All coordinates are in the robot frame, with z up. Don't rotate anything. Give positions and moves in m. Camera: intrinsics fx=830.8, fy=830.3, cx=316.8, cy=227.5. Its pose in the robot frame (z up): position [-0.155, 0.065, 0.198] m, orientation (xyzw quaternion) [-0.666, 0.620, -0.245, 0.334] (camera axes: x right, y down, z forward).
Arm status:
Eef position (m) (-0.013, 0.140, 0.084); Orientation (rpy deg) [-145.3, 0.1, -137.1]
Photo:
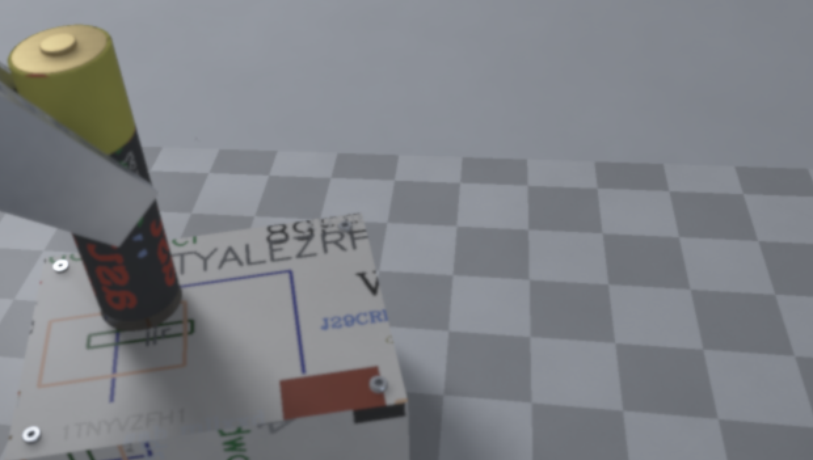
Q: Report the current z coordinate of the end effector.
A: 0.084 m
